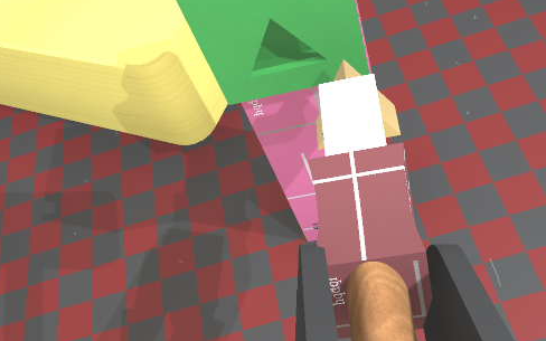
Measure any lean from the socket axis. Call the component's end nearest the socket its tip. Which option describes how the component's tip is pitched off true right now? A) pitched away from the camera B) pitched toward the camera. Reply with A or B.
A

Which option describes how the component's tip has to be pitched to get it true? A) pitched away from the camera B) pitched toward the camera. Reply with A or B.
B

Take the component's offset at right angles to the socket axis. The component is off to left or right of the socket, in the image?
Right

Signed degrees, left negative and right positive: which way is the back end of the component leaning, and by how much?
-2°

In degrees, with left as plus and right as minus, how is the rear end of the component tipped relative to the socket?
+2°

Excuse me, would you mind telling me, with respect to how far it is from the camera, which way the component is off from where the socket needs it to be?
Too far from the camera
